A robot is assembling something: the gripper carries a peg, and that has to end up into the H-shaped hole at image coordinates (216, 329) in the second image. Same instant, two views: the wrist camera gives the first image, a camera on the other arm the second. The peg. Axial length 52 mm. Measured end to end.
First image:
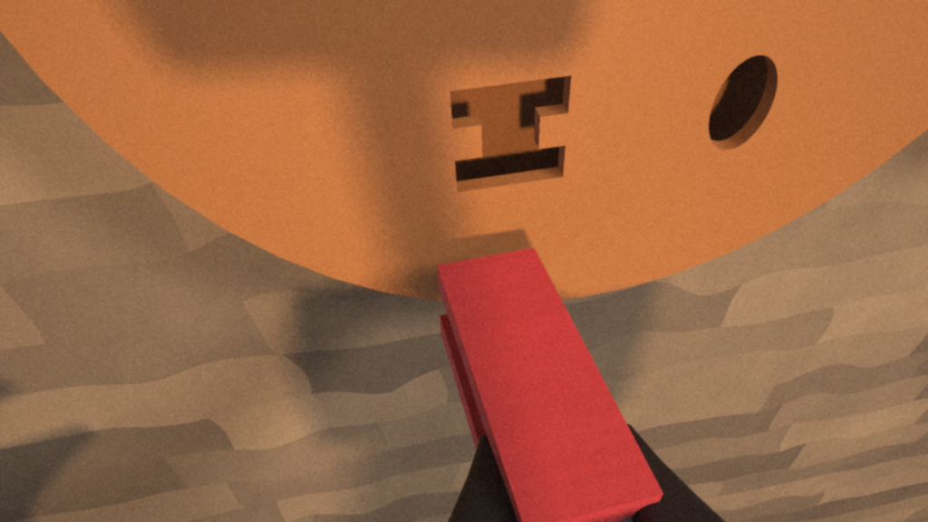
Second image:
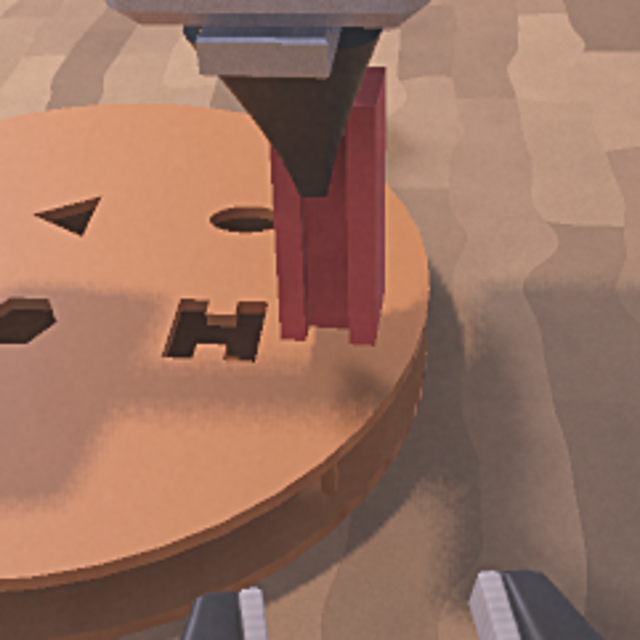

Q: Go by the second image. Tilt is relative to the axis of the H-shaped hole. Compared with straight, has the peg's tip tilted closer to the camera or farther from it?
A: Closer to the camera.
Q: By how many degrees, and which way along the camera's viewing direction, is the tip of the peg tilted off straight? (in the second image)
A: 5° toward the camera
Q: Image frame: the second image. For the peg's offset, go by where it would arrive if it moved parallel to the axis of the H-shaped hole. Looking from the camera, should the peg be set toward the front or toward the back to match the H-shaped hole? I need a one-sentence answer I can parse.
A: It should be set toward the back.
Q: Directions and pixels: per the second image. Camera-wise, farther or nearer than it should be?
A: Nearer
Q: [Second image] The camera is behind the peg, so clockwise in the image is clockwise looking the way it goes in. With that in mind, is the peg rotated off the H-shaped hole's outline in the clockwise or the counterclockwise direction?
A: It's rotated off in the clockwise direction.
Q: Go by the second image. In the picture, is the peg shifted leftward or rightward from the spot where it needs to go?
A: It's shifted rightward.
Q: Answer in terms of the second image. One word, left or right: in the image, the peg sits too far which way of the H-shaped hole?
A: right
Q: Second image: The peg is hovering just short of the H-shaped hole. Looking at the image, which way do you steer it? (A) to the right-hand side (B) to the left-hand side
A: B
